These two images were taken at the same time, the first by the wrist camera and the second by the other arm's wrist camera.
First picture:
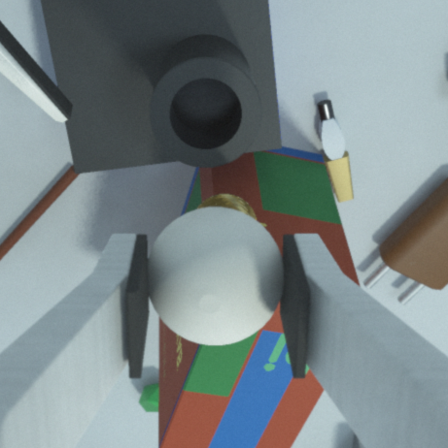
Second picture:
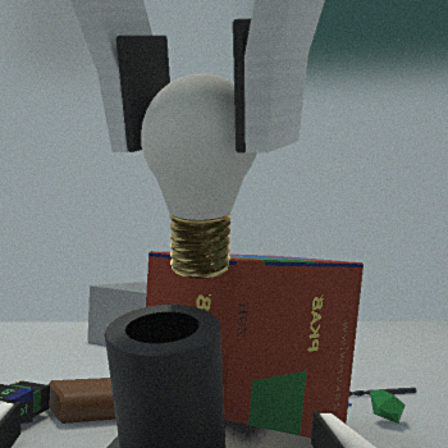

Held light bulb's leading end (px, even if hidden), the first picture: (224, 223)
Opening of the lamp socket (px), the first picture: (205, 114)
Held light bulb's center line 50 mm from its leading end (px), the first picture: (209, 303)
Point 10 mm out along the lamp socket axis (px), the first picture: (206, 124)
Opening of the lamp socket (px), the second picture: (162, 326)
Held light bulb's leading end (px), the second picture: (200, 267)
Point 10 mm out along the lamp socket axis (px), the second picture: (158, 288)
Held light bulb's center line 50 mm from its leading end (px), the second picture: (199, 76)
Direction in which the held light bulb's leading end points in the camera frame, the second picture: [0.04, 0.87, 0.49]
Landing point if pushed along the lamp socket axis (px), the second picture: (201, 286)
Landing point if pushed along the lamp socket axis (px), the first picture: (224, 215)
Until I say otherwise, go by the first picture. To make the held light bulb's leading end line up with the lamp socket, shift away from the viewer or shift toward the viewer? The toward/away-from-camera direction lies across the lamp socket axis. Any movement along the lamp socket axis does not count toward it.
Toward
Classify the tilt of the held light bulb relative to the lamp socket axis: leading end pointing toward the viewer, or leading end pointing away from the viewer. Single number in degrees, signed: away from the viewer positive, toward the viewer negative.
3
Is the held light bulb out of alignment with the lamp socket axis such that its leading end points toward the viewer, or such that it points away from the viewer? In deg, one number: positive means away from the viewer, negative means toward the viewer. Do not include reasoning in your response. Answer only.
3
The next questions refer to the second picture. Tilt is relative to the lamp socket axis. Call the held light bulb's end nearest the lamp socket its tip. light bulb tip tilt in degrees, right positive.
-3
